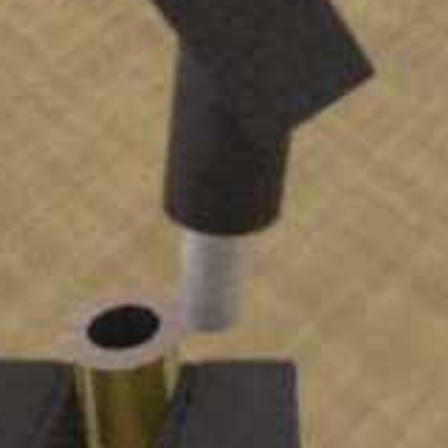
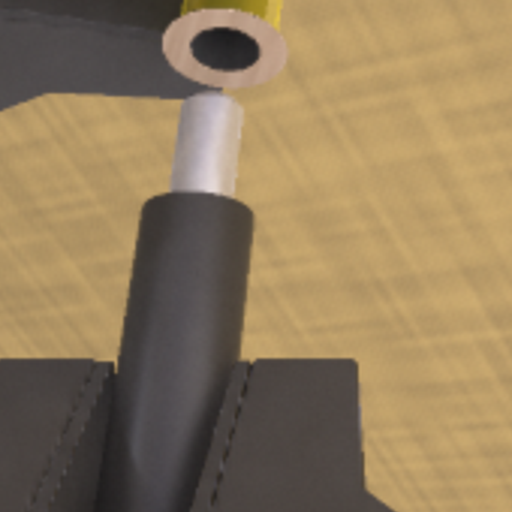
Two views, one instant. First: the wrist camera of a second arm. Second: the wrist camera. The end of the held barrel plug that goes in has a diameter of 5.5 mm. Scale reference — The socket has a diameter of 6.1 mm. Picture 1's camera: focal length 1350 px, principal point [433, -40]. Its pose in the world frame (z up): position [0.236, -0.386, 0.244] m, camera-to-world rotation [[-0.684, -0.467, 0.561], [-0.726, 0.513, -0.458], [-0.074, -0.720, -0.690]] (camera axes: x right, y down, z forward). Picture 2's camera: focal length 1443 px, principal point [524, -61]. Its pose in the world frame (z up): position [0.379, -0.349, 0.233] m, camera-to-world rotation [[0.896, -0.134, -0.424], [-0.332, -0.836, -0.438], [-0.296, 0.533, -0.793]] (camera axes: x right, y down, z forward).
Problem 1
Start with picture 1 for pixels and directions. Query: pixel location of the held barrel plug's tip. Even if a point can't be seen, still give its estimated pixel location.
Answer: [208, 320]
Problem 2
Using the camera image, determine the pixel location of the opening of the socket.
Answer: [123, 327]
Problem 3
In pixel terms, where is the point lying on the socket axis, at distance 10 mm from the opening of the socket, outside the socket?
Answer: [112, 224]
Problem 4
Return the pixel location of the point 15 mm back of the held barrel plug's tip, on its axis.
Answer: [227, 160]
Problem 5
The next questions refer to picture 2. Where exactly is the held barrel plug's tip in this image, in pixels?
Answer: [213, 101]
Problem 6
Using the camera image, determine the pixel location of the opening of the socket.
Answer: [225, 49]
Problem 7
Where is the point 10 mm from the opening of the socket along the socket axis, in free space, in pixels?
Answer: [210, 143]
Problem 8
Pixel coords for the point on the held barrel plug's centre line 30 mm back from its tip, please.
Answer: [168, 442]
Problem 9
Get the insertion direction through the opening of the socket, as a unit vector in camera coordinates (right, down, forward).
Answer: [-0.02, -0.72, 0.70]
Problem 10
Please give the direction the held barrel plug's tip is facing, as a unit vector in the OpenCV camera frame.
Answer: [-0.01, -0.82, 0.57]
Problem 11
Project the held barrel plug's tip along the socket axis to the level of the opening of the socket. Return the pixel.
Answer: [213, 97]
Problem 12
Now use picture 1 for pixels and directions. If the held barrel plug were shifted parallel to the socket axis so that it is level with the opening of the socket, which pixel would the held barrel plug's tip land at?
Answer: [208, 324]
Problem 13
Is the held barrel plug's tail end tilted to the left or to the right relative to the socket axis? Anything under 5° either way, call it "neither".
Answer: Right
